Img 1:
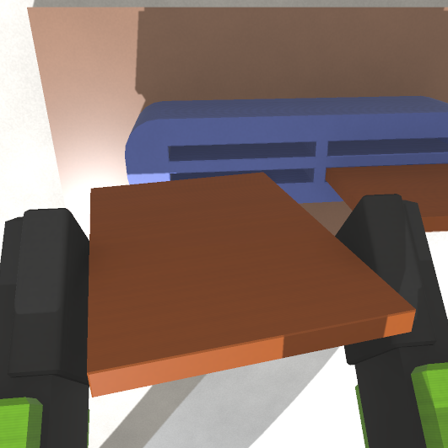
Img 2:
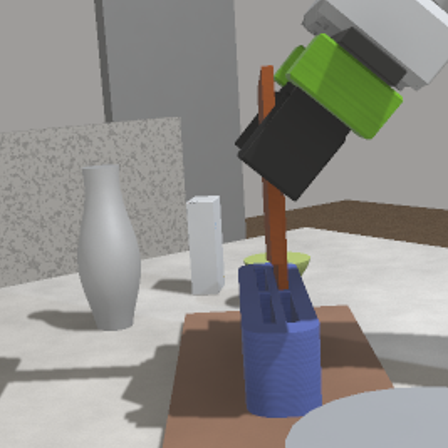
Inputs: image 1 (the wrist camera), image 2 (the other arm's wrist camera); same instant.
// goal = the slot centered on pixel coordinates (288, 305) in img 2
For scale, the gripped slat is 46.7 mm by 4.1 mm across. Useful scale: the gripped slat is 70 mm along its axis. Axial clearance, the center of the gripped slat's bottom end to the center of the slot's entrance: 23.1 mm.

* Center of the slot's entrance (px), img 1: (243, 178)
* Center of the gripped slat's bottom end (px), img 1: (181, 186)
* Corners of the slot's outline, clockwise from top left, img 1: (170, 173), (314, 168), (313, 182), (171, 188)
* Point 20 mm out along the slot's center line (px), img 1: (251, 200)
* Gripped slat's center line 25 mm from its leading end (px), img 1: (200, 222)
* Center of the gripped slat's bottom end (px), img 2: (274, 262)
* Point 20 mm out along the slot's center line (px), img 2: (286, 258)
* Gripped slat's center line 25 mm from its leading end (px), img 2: (270, 196)
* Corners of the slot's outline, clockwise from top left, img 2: (279, 291), (290, 291), (299, 321), (287, 322)
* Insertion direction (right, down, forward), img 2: [0.07, 0.97, 0.24]
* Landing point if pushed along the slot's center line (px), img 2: (276, 319)
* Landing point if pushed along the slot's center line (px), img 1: (181, 162)
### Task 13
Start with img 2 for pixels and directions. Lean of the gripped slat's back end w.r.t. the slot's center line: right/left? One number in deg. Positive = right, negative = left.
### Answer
-1
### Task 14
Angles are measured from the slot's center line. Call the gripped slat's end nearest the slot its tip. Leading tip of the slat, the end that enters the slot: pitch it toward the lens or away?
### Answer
Away
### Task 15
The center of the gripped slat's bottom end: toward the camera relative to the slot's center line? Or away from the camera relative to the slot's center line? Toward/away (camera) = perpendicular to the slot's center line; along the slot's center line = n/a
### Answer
Toward
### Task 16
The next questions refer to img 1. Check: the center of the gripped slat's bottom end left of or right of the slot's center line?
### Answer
Left
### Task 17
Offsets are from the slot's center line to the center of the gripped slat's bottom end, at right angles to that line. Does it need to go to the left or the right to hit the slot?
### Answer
right
